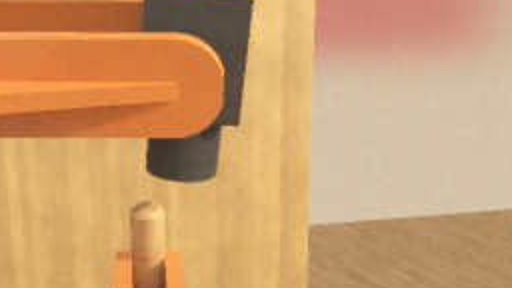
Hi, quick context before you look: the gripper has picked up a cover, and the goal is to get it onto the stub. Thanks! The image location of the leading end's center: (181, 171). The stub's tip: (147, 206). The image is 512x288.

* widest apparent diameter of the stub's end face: 24 px
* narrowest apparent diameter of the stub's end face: 12 px
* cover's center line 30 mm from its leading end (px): (194, 11)
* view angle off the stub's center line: 59°
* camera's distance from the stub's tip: 14.8 cm
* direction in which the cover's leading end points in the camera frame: [-0.06, 0.90, 0.43]
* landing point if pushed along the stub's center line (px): (180, 208)
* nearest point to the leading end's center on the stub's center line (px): (146, 170)
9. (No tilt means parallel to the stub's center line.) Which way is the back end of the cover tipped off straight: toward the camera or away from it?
The back end is tipped away from the camera.
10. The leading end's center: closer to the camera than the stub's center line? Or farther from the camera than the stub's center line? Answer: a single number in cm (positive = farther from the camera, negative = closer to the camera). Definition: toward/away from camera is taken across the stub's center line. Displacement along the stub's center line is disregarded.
-0.07
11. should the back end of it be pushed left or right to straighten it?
left
